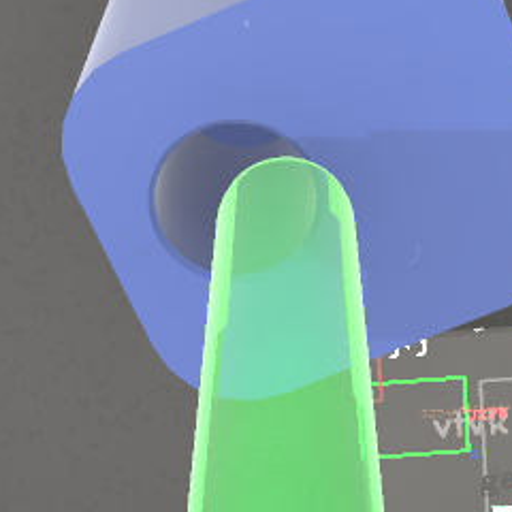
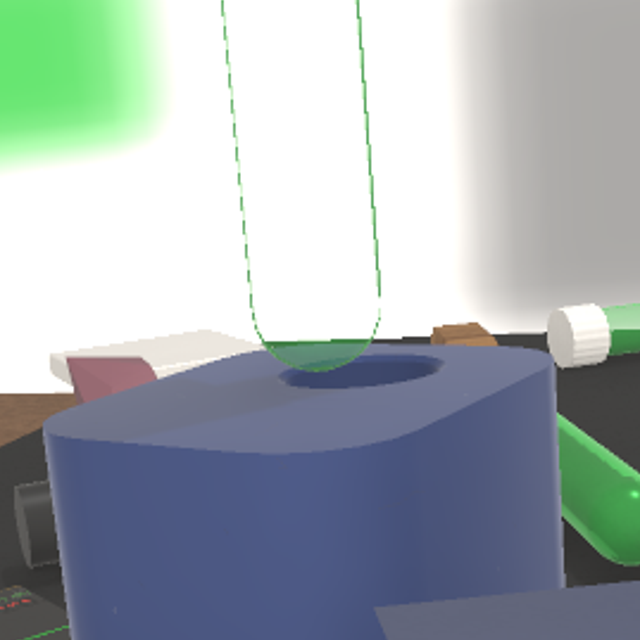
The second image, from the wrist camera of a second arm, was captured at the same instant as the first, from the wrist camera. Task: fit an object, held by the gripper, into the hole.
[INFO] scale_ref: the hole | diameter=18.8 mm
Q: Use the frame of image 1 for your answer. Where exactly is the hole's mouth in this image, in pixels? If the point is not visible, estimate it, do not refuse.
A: [235, 202]

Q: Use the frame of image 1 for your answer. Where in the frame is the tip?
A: [285, 202]

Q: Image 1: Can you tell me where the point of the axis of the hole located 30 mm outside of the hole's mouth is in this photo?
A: [227, 308]

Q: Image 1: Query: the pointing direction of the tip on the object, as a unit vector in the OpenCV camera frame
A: [0.00, -0.34, 0.94]

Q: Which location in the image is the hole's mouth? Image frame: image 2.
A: [360, 370]

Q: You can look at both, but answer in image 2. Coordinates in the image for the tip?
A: [321, 368]

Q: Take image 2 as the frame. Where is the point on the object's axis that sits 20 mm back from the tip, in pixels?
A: [306, 199]

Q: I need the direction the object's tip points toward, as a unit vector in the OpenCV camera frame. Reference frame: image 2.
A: [0.11, 0.97, 0.22]

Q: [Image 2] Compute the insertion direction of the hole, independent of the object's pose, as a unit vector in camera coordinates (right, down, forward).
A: [0.11, 0.97, 0.22]

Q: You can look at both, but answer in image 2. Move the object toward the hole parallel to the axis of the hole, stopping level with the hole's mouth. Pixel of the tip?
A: [322, 379]

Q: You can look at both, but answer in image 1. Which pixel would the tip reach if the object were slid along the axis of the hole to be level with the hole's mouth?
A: [285, 198]

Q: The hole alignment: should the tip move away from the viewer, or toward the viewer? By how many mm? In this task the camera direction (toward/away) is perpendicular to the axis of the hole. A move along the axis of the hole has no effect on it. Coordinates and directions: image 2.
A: 4 mm away

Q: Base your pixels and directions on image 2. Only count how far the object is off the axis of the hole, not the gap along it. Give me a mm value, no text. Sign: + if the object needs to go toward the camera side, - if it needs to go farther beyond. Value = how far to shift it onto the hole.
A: -4

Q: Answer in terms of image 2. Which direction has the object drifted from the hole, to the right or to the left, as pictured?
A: It has drifted to the left.

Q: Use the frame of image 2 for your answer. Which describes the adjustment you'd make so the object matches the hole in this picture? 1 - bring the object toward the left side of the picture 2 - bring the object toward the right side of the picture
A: 2

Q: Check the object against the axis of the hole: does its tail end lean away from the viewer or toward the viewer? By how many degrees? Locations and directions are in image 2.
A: 0 deg

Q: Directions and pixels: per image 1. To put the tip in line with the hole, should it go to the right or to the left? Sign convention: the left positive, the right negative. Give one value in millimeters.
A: 6

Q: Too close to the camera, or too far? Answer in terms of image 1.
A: Too close.

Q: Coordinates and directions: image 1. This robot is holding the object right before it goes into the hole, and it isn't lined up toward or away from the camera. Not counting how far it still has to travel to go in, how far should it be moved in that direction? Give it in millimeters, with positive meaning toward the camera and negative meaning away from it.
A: -1 mm
